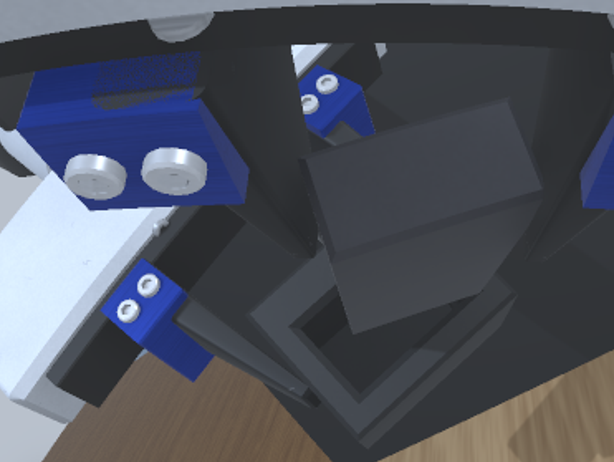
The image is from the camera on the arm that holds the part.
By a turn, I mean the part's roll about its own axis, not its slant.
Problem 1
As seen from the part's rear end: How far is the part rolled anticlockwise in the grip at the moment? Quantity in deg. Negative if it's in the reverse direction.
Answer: 19.9
